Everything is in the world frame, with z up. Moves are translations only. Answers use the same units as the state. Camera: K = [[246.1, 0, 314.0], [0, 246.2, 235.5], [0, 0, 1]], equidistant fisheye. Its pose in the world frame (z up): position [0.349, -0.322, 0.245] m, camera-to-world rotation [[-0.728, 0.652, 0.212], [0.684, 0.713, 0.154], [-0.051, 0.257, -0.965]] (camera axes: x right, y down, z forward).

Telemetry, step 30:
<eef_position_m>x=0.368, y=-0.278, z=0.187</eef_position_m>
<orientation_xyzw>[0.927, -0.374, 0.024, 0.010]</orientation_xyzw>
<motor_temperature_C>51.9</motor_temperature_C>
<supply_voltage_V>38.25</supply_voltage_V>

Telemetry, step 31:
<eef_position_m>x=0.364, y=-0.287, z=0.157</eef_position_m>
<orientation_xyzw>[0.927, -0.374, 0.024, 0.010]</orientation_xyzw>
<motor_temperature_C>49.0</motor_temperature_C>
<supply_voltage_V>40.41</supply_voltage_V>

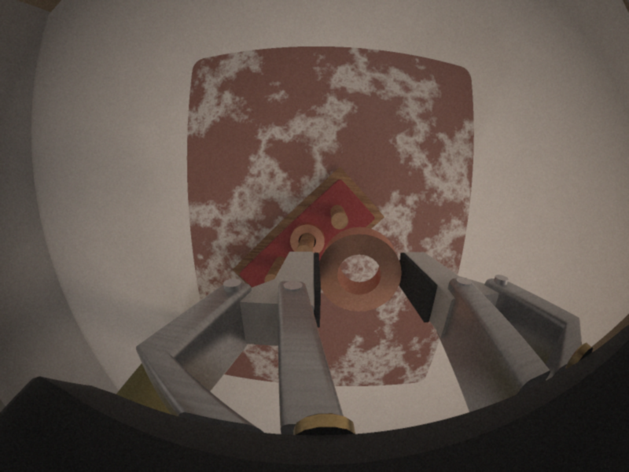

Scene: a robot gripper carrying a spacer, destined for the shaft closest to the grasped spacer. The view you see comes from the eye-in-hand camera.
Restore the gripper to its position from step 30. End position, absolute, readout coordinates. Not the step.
x=0.368, y=-0.278, z=0.187
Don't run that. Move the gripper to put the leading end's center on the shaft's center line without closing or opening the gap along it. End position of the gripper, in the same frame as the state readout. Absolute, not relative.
x=0.367, y=-0.290, z=0.157
